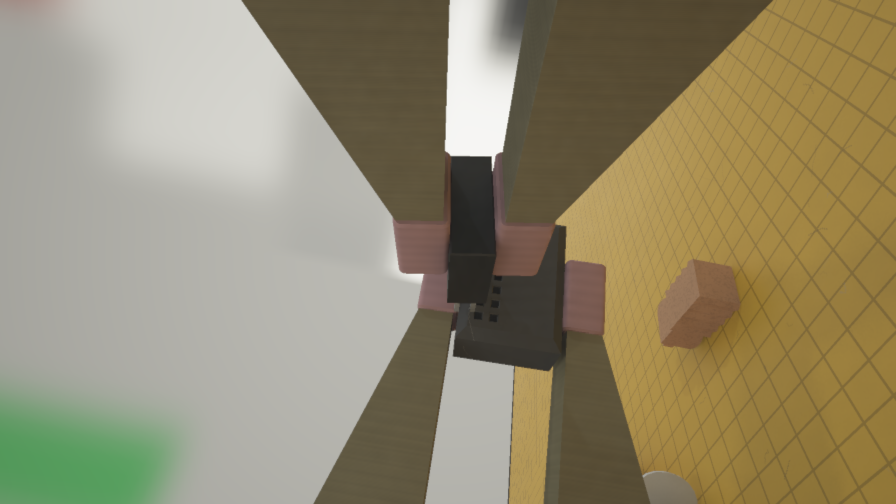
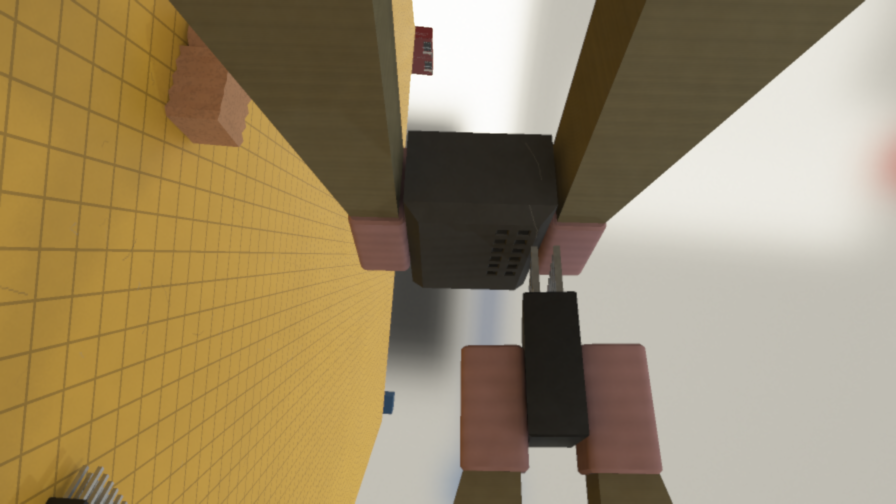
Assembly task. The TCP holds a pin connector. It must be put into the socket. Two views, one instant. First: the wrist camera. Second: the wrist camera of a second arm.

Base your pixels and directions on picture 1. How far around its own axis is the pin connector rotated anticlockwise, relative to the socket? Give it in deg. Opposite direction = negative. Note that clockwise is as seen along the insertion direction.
+8

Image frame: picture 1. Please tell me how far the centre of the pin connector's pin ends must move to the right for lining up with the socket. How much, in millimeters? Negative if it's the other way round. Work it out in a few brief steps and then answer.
Tip at x=463, y=274, socket at x=490, y=282
Gap along the axis ≈ 2.5 mm
Pushed straight in, it lands at x=463, y=279
Its miss has a component of 26.9 px to the left
Scale that way ≈ 4.27 px/mm
Offset = 26.9 / 4.27 = 6.3 mm
Answer: +6.3

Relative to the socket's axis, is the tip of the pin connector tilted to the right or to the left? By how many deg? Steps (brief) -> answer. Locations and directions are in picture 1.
Tip at x=463, y=274
20 mm back along its center line: x=469, y=228
If it were straight, that would be at x=469, y=228
The difference has a component of 0.0 px to the right
At about 5.1 px/mm, that's 0.0 / 5.1 = 0.0 mm
Its tail end leans asin(0.0 / 20) = 0° that way
Answer: 0 degrees

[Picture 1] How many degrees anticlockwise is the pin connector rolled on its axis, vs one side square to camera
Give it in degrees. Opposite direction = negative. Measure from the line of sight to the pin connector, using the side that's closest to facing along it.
+6

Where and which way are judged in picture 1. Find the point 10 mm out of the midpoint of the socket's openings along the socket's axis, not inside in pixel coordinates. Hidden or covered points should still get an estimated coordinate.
x=494, y=261

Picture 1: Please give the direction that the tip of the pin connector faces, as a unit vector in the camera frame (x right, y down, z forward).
[-0.02, 0.49, 0.87]

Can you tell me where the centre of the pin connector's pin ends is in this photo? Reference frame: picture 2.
x=542, y=268

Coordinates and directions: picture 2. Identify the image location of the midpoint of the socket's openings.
x=506, y=255

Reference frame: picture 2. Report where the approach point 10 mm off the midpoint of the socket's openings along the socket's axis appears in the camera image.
x=508, y=308

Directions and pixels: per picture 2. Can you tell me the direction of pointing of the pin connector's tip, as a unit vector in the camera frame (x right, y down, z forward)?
[0.02, -0.91, 0.42]

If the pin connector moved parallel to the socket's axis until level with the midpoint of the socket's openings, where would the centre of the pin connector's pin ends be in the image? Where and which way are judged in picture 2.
x=541, y=255
